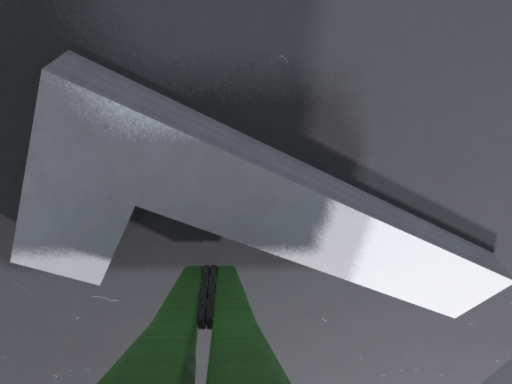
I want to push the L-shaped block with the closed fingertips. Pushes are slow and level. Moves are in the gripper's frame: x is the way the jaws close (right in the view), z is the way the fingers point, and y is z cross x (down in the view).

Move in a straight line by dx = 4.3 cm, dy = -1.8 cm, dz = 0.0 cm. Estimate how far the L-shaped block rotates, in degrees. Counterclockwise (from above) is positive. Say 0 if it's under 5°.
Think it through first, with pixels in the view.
The push goes from [210, 269] to [344, 232].
In the view, it goes mostly right.
The center of mass is at [266, 220]. Projected to the push's height, it's at [267, 225].
The push's line passes below the center of mass.
Pushing right, below the center of mass, turns it counterclockwise.
Answer: 14

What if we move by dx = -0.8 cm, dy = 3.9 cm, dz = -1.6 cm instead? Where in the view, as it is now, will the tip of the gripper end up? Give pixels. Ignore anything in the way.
[190, 368]

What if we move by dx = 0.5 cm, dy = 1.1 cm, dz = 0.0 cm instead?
[226, 288]

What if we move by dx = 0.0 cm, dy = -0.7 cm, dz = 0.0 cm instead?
[209, 256]
